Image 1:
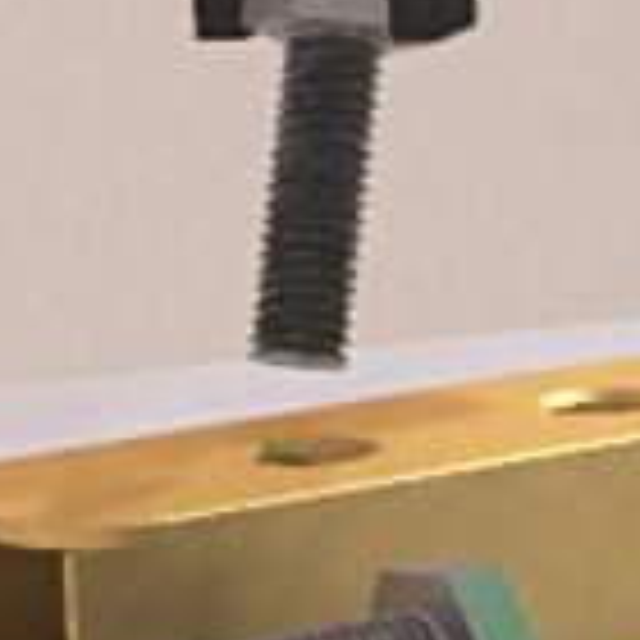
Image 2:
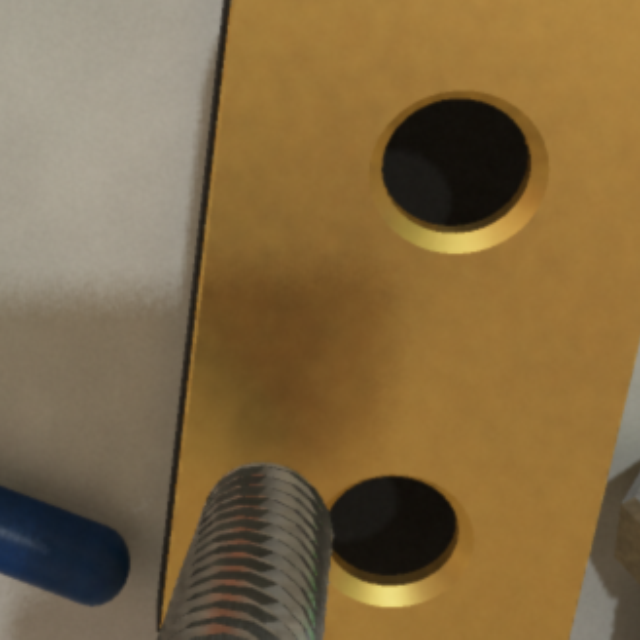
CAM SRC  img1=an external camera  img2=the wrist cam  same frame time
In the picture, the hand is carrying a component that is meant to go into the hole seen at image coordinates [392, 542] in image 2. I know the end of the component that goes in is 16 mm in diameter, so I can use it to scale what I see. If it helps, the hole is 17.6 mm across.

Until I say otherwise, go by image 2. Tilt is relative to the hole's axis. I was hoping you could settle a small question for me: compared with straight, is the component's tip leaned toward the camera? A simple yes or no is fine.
No

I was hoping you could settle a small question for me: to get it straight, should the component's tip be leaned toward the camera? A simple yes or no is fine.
Yes

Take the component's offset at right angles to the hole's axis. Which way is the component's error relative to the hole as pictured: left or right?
Left

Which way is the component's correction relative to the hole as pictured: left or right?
Right

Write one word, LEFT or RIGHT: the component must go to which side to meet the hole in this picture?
RIGHT

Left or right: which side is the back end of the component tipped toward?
Left

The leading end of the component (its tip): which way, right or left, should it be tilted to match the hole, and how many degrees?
Left, 5°

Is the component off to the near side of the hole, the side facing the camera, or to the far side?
near
